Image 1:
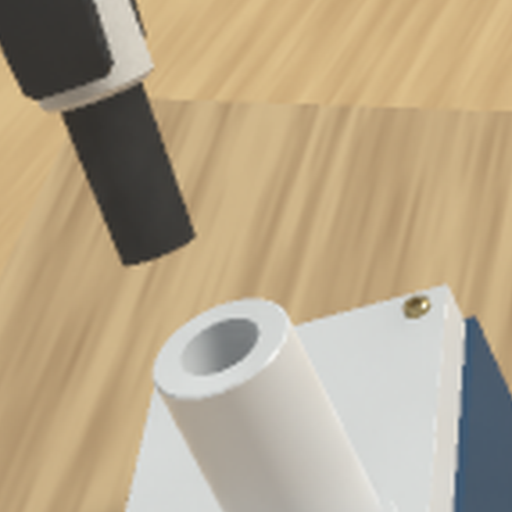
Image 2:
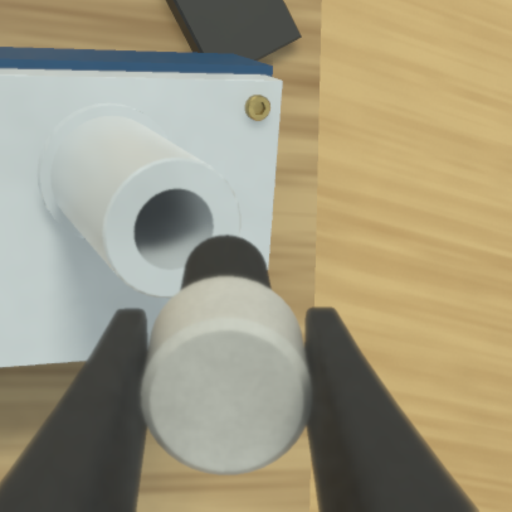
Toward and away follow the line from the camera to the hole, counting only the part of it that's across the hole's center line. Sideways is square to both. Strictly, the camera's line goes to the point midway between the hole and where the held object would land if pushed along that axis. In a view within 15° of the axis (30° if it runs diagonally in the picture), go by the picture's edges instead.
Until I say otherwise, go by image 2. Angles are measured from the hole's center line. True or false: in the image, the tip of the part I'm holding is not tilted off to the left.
True
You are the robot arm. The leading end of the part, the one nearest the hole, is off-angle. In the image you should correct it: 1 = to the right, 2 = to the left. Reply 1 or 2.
2
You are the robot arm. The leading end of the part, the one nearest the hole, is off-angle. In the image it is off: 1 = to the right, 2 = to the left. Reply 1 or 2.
1
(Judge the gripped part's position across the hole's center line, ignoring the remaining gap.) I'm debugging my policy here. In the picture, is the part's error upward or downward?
Downward
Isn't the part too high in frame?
No
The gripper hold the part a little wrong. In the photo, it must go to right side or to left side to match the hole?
Left side
